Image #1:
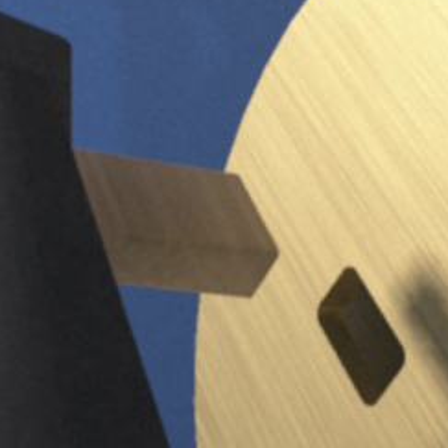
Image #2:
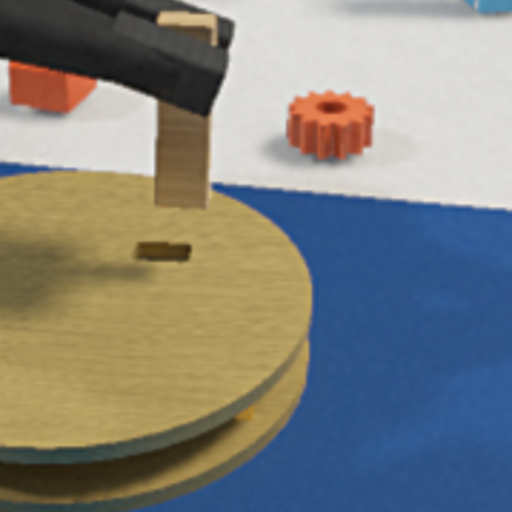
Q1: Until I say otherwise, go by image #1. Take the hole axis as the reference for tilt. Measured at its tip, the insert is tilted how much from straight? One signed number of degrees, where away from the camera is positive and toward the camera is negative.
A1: -2°
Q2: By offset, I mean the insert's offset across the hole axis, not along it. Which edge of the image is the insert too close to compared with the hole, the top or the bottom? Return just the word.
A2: top
